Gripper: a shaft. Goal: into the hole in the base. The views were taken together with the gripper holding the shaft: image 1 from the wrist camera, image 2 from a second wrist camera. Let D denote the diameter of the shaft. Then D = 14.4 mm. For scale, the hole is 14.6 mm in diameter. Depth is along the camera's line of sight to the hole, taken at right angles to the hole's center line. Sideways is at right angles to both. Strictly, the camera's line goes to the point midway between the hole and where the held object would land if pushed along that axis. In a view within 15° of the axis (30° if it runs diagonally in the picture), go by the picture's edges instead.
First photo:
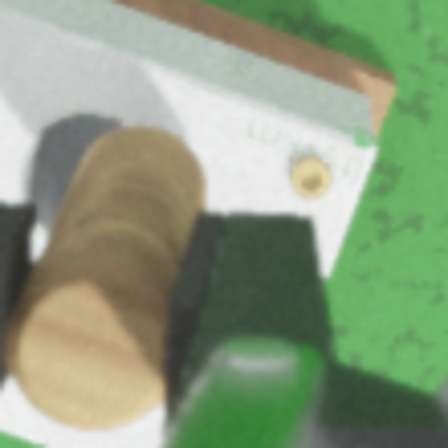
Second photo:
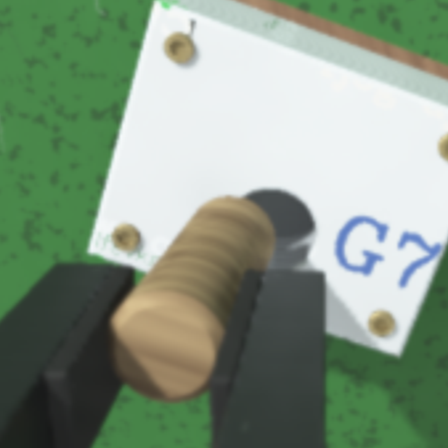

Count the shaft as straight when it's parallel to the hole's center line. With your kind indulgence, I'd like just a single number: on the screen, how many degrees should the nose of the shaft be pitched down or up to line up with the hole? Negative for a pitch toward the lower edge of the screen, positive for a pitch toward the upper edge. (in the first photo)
-3°
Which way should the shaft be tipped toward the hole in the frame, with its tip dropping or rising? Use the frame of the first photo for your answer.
dropping
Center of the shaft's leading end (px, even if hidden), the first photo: (142, 187)
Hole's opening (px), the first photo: (85, 181)
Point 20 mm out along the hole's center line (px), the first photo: (60, 225)
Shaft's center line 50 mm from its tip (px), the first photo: (93, 349)
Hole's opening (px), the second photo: (272, 232)
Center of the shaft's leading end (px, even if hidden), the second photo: (232, 235)
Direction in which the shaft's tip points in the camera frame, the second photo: [0.02, -0.35, 0.94]
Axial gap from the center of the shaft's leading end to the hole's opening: 2.3 mm
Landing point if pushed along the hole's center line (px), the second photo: (234, 231)
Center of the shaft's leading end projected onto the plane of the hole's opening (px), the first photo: (144, 183)
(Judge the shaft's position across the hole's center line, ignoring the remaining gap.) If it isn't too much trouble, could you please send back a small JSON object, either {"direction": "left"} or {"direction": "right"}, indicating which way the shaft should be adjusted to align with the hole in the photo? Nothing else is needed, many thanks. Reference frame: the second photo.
{"direction": "right"}
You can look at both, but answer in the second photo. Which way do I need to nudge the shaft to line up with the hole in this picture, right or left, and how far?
Right, 5.9 mm
